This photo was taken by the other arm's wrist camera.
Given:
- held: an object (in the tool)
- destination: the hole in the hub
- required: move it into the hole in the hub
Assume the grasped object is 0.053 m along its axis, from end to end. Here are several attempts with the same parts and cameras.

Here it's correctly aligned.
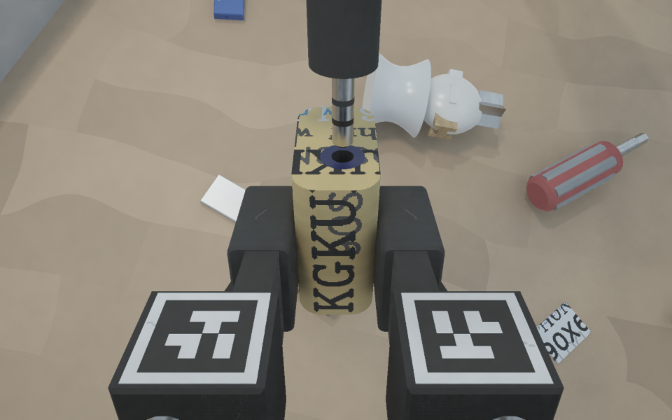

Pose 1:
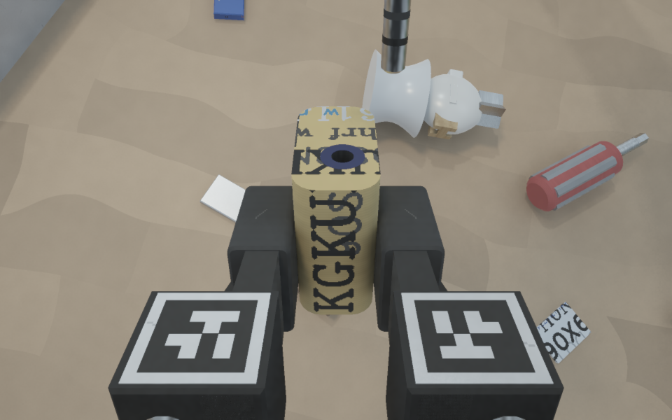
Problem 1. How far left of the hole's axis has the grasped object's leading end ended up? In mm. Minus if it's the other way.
-7.2
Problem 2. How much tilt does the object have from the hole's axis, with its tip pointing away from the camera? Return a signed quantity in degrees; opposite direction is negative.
0
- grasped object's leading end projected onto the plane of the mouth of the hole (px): [385, 169]

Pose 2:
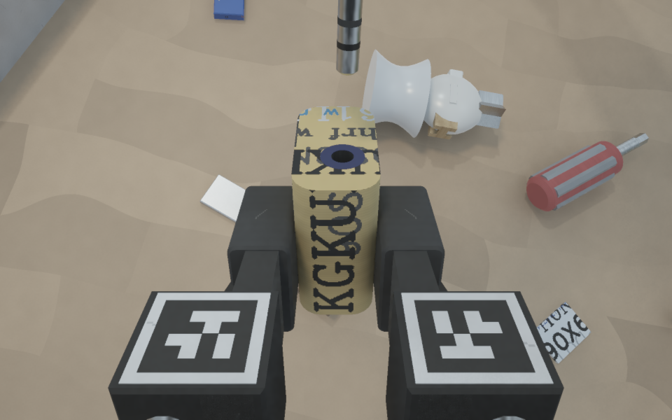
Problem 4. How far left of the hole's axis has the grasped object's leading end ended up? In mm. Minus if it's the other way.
-0.6
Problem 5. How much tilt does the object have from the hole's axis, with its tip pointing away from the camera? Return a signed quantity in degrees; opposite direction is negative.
2
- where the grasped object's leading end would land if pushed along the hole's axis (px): [346, 149]

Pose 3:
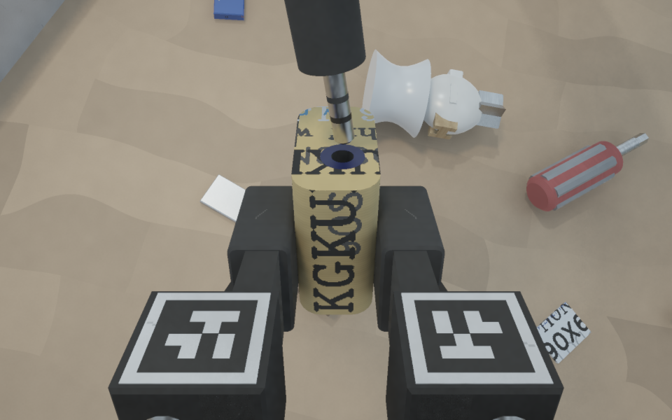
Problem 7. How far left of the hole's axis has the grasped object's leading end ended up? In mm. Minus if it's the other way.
-0.3
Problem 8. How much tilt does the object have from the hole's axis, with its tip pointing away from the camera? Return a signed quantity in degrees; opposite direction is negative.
-1
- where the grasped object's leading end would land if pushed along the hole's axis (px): [344, 152]

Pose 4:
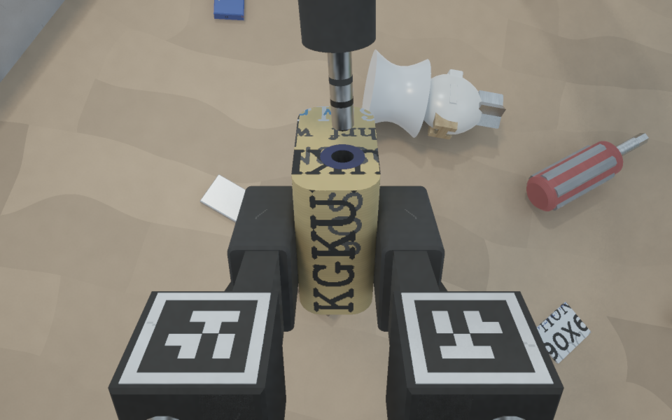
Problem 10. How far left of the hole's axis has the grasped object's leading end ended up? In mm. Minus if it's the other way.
-0.1
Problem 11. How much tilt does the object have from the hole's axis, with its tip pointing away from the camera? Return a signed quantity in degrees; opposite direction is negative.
-2
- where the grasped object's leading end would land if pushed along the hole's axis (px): [342, 165]

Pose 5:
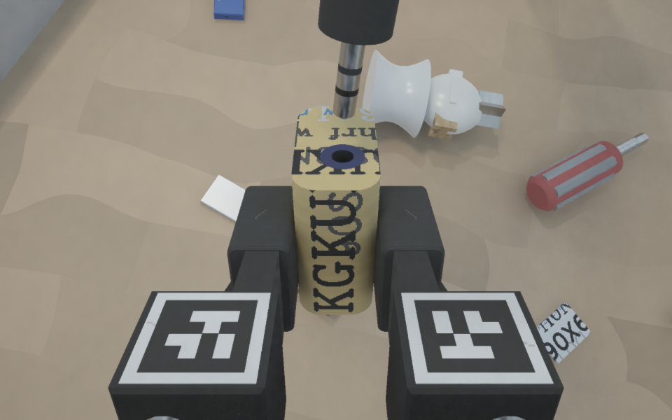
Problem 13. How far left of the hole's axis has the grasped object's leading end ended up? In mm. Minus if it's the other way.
-0.1
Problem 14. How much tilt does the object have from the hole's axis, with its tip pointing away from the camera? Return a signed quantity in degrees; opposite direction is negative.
3
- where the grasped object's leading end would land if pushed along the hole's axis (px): [342, 162]

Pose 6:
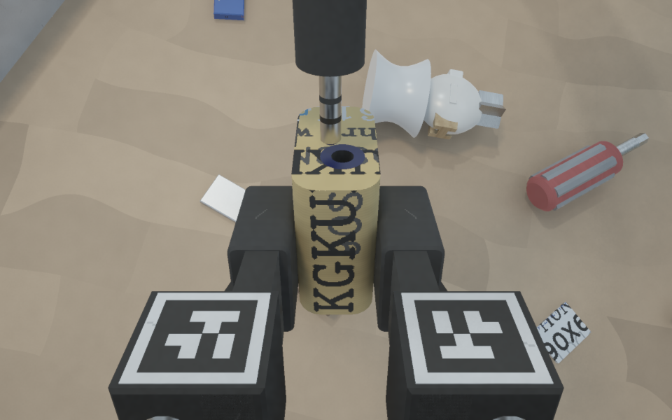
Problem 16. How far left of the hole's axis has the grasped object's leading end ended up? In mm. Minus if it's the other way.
2.0
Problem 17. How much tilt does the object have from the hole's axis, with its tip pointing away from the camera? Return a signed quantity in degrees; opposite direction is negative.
0
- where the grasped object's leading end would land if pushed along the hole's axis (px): [330, 153]

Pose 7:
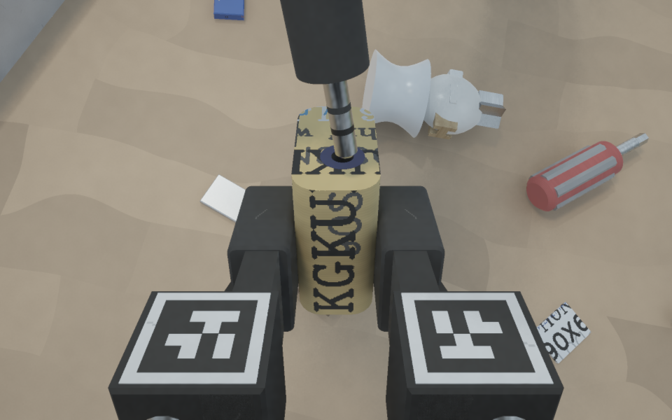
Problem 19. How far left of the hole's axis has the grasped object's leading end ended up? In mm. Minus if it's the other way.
-0.7
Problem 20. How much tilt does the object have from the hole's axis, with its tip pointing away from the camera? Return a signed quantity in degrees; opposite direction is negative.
-2
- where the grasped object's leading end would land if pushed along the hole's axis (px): [346, 176]
